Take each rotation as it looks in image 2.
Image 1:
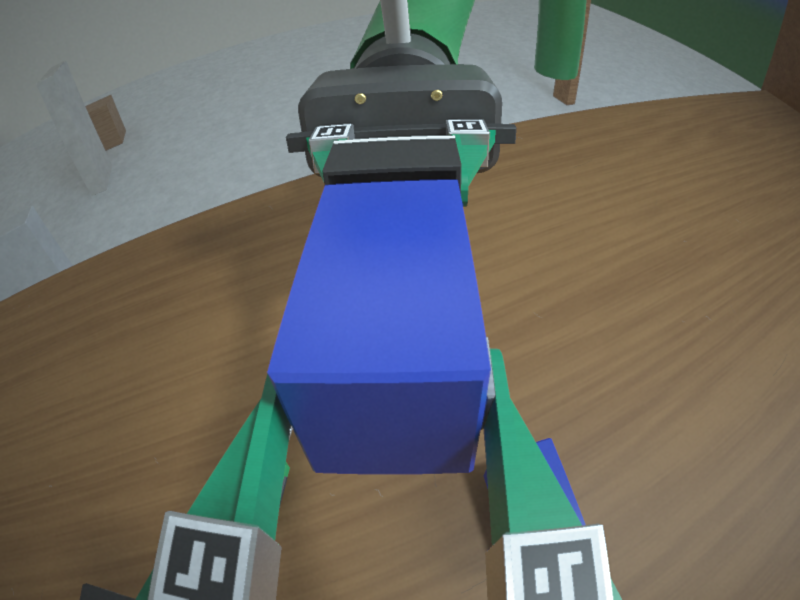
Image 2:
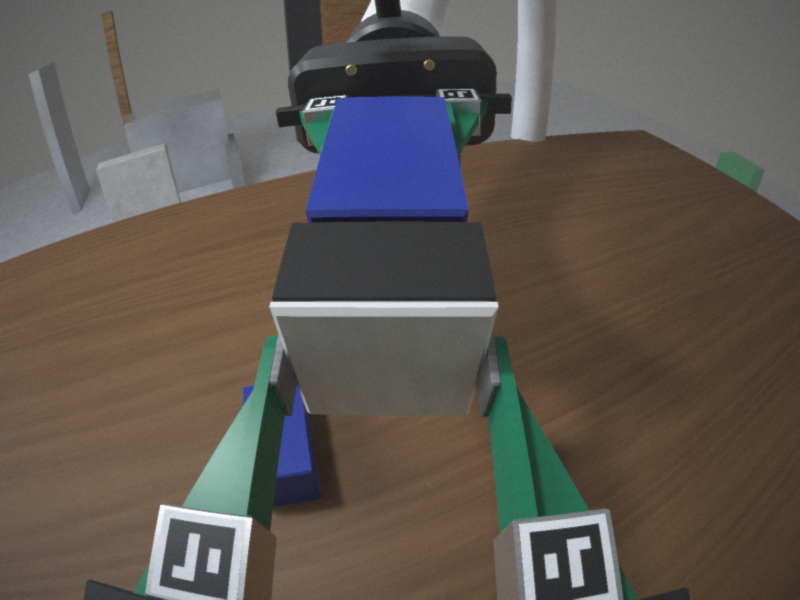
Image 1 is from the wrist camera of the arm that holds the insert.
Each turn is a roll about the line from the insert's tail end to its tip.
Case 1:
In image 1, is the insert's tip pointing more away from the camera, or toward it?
away

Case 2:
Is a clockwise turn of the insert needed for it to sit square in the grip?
no
